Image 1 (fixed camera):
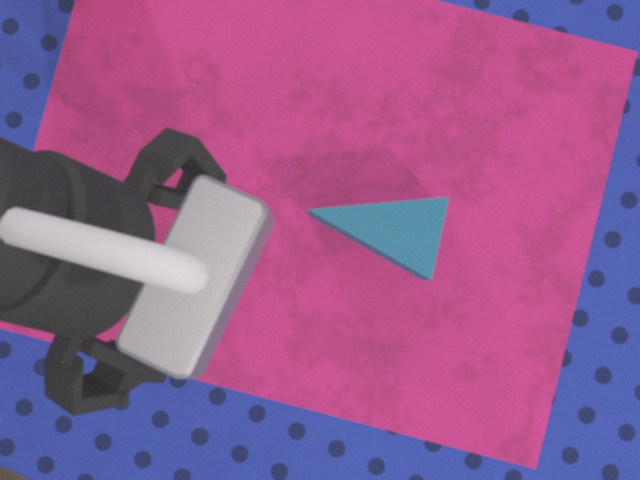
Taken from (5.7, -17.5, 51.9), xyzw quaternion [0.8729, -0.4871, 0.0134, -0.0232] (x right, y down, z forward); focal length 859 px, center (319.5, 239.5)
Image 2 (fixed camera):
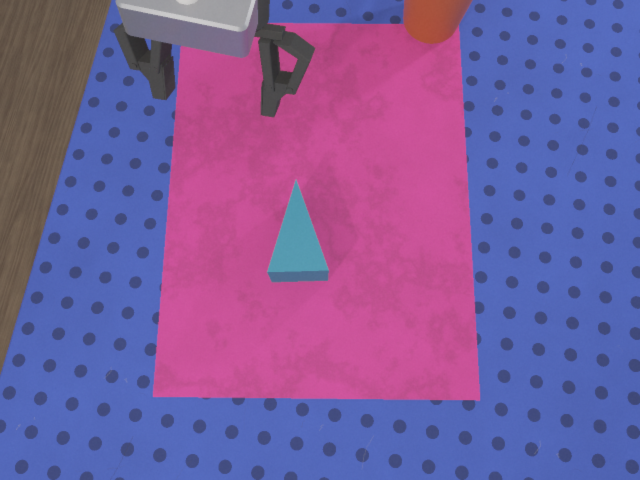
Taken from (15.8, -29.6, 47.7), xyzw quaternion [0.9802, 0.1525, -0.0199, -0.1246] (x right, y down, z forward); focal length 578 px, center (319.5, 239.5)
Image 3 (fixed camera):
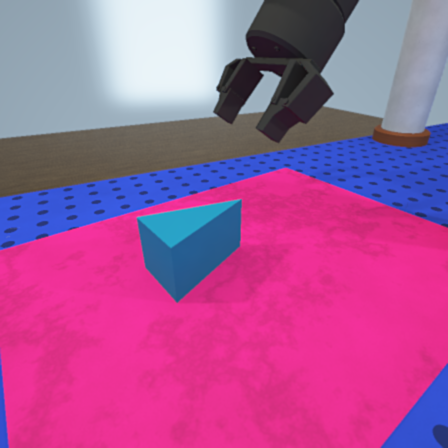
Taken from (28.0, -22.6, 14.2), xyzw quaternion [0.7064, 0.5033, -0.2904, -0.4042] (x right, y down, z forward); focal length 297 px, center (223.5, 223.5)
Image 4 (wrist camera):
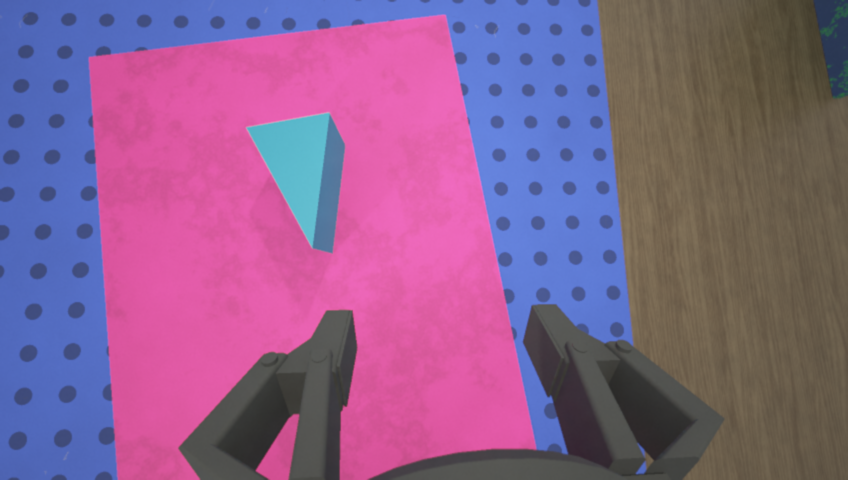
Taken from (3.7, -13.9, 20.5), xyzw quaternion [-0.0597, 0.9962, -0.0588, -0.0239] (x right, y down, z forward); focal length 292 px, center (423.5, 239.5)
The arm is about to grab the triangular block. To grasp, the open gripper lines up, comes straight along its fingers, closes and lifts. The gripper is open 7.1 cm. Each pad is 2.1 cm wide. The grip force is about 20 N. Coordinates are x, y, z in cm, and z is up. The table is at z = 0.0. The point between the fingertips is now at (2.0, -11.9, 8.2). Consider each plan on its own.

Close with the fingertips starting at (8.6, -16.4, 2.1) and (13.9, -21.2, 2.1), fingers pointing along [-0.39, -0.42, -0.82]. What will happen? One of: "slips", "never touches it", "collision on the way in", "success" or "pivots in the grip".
collision on the way in

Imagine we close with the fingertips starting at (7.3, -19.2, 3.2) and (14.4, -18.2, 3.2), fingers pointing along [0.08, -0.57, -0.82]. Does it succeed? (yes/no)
yes

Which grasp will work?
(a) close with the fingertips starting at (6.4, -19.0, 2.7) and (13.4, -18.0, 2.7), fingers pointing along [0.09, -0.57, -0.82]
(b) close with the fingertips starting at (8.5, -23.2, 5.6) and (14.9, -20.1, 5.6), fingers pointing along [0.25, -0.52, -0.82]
(a)

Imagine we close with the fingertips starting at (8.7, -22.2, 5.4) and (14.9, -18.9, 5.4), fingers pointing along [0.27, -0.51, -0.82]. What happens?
The fingers miss it, and close on air.

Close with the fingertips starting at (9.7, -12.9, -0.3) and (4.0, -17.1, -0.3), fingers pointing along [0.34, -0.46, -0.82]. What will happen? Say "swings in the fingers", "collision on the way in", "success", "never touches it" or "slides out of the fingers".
collision on the way in

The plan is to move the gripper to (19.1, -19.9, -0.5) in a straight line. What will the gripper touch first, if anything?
The triangular block
